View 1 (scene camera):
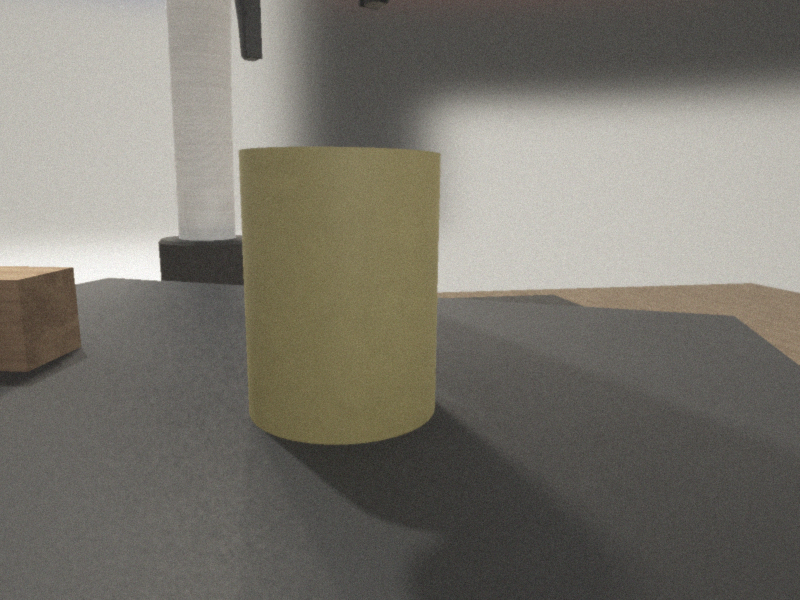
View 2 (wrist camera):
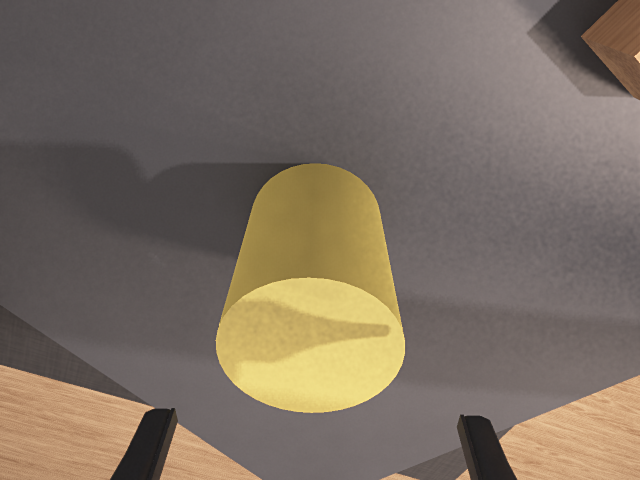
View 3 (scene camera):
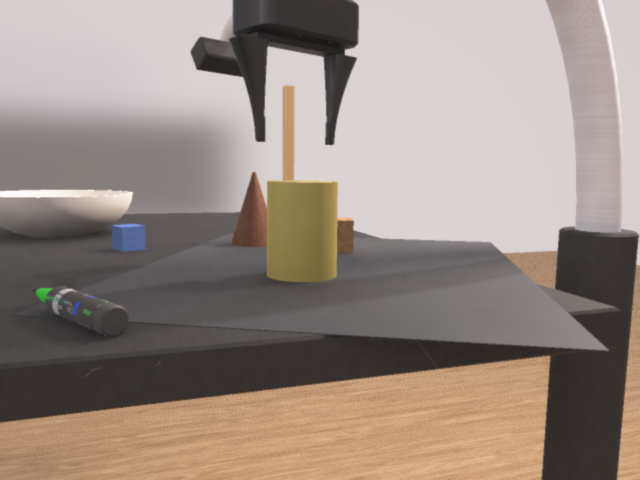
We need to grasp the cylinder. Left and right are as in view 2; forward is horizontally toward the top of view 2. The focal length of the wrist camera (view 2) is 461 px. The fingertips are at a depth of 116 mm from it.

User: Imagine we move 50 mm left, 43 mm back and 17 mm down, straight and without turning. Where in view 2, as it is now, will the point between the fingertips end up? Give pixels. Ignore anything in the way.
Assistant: (168, 454)

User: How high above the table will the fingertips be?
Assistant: 98 mm

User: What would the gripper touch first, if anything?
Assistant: Nothing

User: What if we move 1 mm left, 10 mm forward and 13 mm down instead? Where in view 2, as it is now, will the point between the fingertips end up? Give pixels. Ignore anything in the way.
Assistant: (315, 350)

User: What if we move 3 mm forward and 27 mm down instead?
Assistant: (319, 330)

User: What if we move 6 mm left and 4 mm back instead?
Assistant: (295, 427)

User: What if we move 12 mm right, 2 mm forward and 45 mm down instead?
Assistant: (357, 297)

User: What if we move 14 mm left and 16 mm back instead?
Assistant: (266, 453)

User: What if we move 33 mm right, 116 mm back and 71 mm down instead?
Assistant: (384, 440)

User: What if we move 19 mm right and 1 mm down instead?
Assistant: (393, 413)
